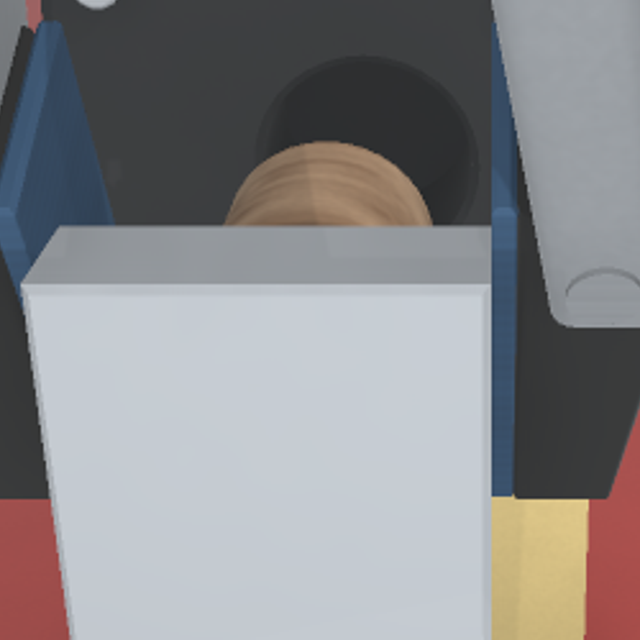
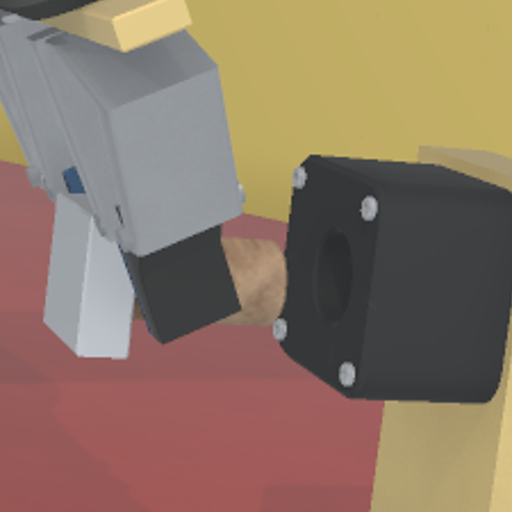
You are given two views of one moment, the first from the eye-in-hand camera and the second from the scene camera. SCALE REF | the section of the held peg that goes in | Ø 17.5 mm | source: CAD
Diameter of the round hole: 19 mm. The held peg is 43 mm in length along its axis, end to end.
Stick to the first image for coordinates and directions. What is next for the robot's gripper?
Move the held peg 1.6 mm right and 2.9 mm to the near side. Then slide it straight in.

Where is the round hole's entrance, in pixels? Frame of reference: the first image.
(366, 167)

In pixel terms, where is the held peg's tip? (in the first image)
(331, 238)

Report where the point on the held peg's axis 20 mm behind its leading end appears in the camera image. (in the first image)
(307, 334)

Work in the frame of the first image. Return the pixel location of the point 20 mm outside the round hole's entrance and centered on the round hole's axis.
(349, 246)

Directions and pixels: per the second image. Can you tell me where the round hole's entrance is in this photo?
(331, 277)

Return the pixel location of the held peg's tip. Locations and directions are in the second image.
(272, 283)

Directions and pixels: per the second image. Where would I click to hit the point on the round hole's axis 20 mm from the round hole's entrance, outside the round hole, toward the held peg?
(239, 271)

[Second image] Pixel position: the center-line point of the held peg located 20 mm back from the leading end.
(179, 278)

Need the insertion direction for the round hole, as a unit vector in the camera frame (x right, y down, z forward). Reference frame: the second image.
[0.95, 0.07, 0.31]

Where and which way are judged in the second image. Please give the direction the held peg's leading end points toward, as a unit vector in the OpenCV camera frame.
[0.95, 0.07, 0.31]

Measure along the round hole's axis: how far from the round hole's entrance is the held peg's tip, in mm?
11.7 mm

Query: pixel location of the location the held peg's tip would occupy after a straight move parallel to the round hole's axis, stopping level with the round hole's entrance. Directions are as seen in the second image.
(326, 286)

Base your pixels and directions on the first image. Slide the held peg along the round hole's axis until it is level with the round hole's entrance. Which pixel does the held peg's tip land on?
(342, 192)
